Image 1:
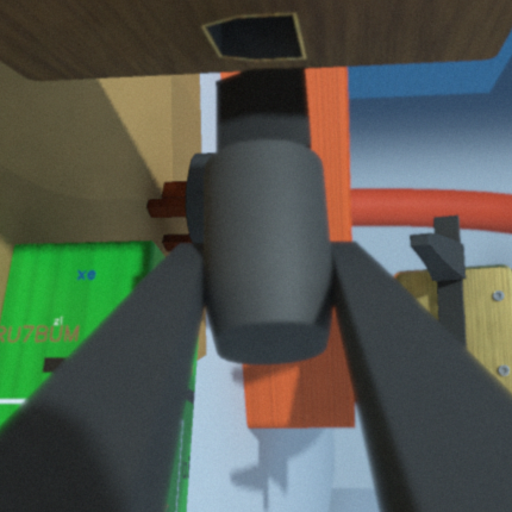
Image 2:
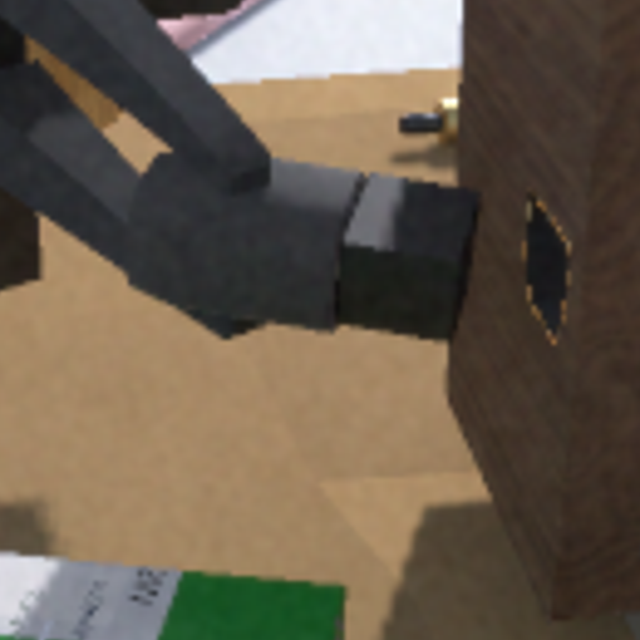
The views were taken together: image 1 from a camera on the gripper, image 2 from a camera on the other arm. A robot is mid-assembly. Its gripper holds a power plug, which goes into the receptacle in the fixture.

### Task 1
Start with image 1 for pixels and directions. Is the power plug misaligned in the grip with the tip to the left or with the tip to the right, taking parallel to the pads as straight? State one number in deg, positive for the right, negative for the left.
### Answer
-2

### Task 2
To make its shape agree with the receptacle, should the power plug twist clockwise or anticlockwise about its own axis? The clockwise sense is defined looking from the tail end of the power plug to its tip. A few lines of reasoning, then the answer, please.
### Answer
Across its tip, its midline runs from (218, 104) to (303, 102)
Matched to the receptacle, that would run from (219, 108) to (302, 99)
So it's rolled about 8° clockwise
Answer: anticlockwise

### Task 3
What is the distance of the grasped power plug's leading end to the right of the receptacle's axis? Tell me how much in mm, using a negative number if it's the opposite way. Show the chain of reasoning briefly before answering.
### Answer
Tip at (261, 103), receptacle at (256, 39)
Gap along the axis ≈ 11.3 mm
Pushed straight in, it lands at (260, 41)
Its miss has a component of 4.2 px to the right
Scale that way ≈ 5.66 px/mm
Offset = 4.2 / 5.66 = 0.7 mm
Answer: 0.7

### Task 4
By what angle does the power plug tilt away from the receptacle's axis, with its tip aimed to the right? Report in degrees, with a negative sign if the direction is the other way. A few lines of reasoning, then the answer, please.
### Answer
Tip at (261, 103)
30 mm back along its center line: (268, 257)
If it were straight, that would be at (263, 273)
The difference has a component of 4.2 px to the right
At about 6.08 px/mm, that's 4.2 / 6.08 = 0.7 mm
Its tail end leans asin(0.7 / 30) = 1° that way, so its tip points to the left
Answer: -1

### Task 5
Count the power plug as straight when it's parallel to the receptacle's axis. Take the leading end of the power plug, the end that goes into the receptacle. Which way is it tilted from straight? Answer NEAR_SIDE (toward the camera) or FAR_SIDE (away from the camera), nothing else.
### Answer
FAR_SIDE

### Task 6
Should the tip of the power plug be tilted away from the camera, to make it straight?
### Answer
No
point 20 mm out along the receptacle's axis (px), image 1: (257, 151)
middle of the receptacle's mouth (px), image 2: (545, 269)
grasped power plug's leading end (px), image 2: (465, 272)
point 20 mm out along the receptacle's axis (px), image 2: (401, 277)
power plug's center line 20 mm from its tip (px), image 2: (319, 247)
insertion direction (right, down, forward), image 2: [0.98, -0.08, 0.16]
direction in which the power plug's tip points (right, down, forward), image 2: [0.98, 0.18, -0.11]
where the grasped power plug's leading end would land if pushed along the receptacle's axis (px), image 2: (547, 267)
